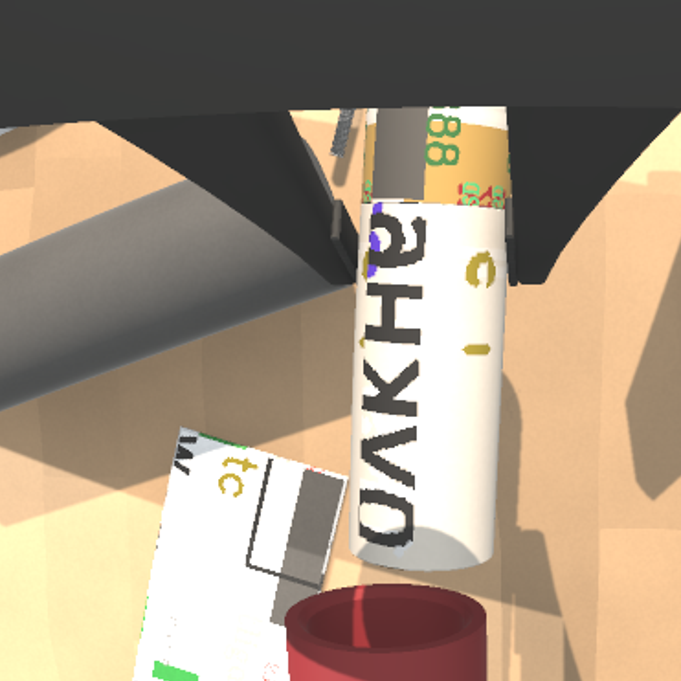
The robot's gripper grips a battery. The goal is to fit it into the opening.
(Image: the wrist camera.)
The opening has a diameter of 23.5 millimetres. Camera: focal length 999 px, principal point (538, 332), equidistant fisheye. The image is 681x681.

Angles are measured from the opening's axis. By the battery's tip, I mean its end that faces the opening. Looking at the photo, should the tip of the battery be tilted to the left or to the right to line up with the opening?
To the right.
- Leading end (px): (421, 551)

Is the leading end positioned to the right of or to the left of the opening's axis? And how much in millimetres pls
Right, 5.5 mm

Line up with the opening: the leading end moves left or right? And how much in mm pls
Left, 5.5 mm
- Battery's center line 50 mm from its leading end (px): (436, 202)
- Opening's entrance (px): (385, 615)
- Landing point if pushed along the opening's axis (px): (422, 615)
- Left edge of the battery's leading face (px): (348, 548)
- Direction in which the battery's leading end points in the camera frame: [-0.05, 1.00, 0.06]
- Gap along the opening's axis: 10.0 mm
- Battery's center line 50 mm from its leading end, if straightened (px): (416, 201)
